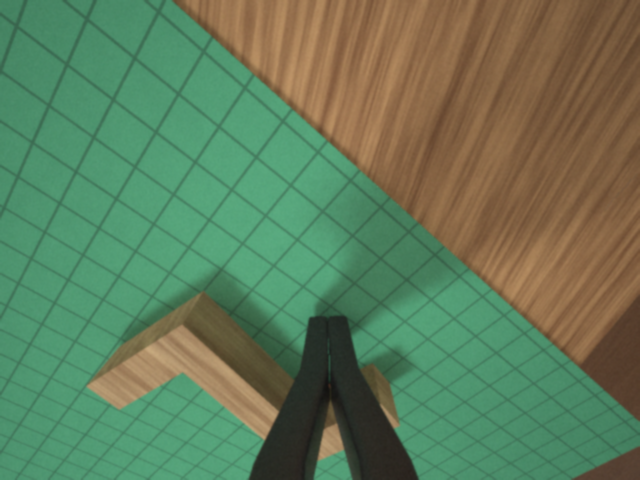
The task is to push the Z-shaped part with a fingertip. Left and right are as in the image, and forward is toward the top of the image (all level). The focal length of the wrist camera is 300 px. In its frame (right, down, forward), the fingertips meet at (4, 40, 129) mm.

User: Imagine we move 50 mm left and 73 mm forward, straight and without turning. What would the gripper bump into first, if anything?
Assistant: Nothing

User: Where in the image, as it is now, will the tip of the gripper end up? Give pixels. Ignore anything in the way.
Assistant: (179, 160)

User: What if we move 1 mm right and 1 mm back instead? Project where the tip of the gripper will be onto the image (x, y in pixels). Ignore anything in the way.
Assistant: (330, 336)

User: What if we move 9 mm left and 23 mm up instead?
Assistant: (303, 377)

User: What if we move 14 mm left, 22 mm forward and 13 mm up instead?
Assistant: (291, 310)
